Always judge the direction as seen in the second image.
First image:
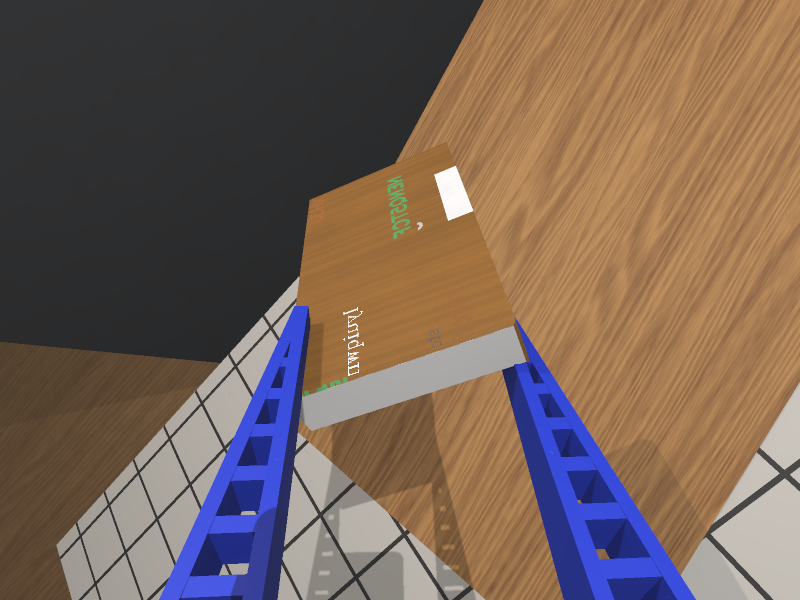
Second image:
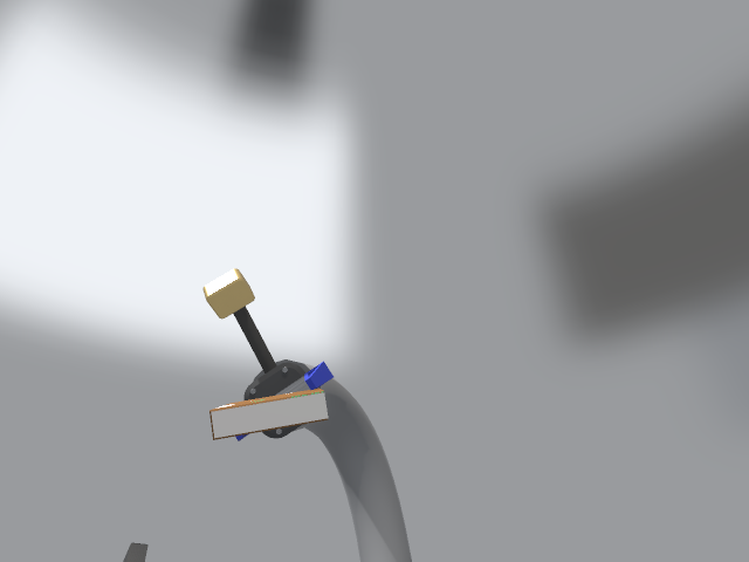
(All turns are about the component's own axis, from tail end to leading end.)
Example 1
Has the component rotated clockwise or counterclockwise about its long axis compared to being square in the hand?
clockwise

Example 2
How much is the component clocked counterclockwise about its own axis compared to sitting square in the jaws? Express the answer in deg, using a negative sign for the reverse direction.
-24
